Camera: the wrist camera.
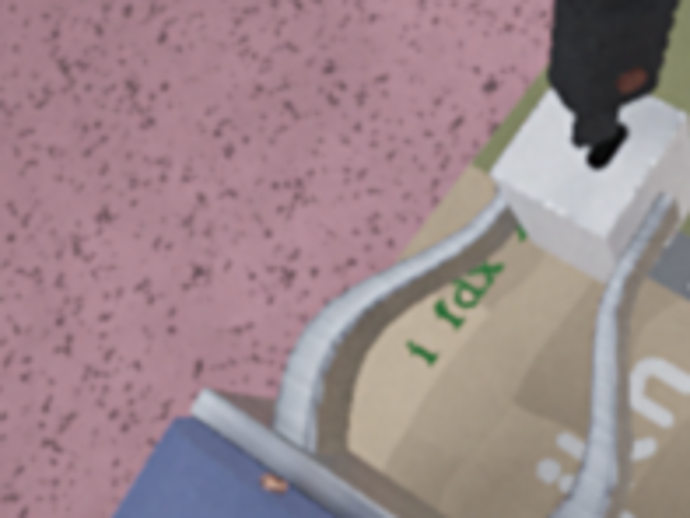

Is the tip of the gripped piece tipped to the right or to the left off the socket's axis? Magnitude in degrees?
left, 15°
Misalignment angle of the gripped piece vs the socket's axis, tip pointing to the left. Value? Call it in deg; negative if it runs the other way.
15
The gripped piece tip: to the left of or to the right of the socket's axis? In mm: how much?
left, 1.7 mm
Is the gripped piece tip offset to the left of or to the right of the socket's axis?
left
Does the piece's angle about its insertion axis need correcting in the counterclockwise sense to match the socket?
Yes.
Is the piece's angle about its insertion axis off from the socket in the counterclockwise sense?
No.
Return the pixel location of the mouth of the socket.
(607,145)
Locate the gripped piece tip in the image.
(593,135)
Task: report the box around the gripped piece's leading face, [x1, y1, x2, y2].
[571, 122, 615, 149]
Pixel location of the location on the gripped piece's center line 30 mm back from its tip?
(610,34)
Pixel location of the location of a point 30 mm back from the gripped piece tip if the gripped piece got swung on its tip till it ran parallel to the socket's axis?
(557,41)
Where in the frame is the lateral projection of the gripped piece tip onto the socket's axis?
(603,135)
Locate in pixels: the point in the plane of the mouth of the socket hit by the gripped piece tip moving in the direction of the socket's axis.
(596,145)
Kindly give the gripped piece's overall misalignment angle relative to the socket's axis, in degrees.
15°
